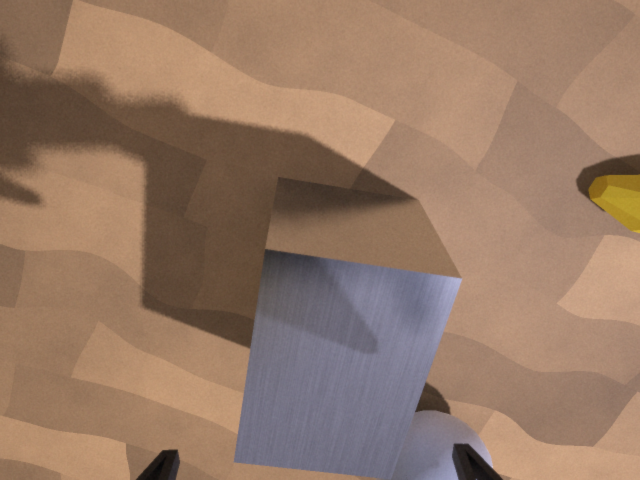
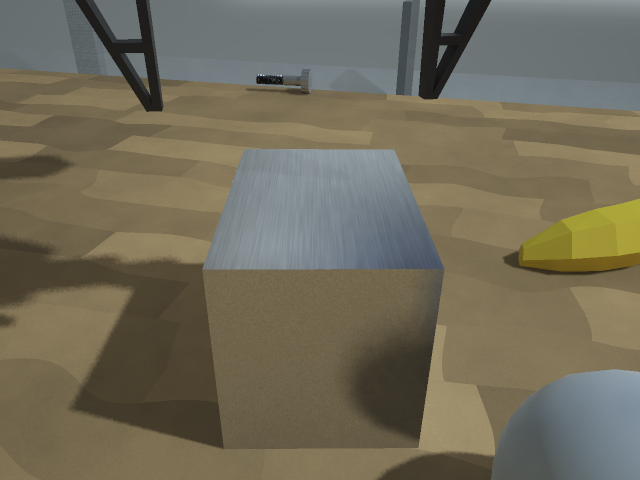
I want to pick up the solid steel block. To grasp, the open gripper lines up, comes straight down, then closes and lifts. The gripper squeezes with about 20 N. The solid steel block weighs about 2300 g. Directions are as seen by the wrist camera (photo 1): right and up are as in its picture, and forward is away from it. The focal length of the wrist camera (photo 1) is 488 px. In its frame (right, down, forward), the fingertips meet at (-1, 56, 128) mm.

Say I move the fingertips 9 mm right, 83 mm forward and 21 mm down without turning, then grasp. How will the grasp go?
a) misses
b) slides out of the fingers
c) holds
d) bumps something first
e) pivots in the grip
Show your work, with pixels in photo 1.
Open fingertips: (255, 418) and (421, 415)
Their height above the table: 24 mm
Way in: clear.
Between the pads: nothing. They close 6 mm to the side of it.
Answer: a

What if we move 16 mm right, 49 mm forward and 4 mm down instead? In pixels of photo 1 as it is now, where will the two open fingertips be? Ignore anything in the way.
(261, 405) and (458, 402)

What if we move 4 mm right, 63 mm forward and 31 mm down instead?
(236, 463) and (420, 460)

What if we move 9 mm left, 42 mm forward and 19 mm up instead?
(186, 349) and (393, 345)

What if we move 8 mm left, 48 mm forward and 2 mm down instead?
(194, 403) and (394, 399)
